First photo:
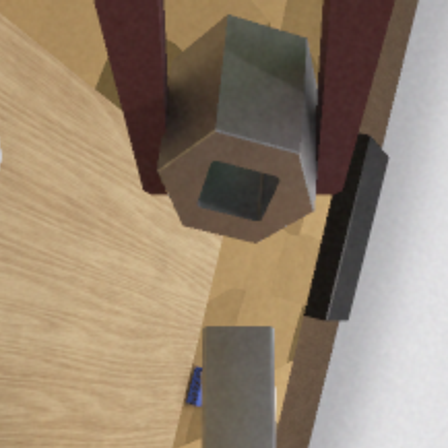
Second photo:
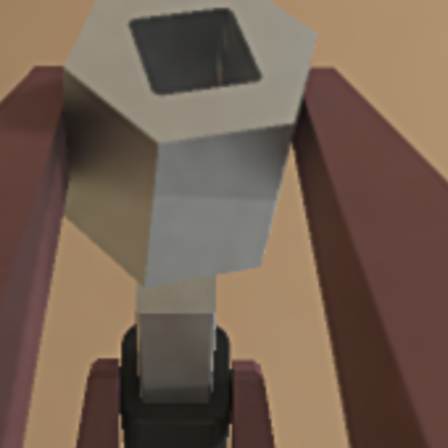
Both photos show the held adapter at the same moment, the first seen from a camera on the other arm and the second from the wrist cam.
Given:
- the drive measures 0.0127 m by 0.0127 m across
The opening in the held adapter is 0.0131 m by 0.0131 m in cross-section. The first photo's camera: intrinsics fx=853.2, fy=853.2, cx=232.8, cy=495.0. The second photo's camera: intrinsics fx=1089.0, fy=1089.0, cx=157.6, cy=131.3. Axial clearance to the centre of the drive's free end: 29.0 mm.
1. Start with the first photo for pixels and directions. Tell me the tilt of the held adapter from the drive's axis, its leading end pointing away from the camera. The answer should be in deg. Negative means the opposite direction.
-4
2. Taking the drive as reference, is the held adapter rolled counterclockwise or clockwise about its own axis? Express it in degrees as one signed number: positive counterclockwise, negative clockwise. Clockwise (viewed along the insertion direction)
15
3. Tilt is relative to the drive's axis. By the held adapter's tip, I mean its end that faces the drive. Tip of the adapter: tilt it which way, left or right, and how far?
4° to the right
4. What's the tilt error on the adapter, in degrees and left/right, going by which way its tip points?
4° left
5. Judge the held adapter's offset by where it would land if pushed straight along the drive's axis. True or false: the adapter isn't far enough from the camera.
True
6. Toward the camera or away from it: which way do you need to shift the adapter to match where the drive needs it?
Away
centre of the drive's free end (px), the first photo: [238, 343]
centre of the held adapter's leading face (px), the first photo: [237, 192]
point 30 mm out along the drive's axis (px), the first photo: [237, 203]
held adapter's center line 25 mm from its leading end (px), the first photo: [246, 91]
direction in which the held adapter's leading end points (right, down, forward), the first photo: [-0.08, 0.93, -0.37]
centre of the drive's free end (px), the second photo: [176, 278]
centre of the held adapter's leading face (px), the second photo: [175, 198]
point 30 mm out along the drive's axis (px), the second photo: [176, 166]
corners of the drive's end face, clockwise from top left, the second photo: [137, 244], [215, 244], [216, 314], [135, 313]
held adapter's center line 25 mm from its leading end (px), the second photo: [191, 66]
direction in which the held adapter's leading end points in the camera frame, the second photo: [-0.07, 0.67, 0.74]
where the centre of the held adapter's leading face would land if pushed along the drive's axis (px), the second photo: [175, 304]
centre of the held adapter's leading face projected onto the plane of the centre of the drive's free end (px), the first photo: [237, 331]
